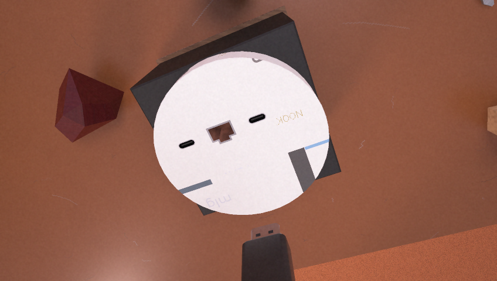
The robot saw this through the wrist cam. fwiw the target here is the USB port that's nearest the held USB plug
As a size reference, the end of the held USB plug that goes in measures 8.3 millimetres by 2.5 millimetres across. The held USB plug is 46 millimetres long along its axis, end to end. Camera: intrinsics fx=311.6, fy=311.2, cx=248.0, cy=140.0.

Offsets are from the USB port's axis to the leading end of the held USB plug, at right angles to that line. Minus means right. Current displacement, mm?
-0.8 mm

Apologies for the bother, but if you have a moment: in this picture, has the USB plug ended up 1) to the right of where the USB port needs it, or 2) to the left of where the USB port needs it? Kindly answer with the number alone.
1

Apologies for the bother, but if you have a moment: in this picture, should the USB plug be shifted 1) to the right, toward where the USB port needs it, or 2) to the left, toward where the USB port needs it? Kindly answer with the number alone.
2
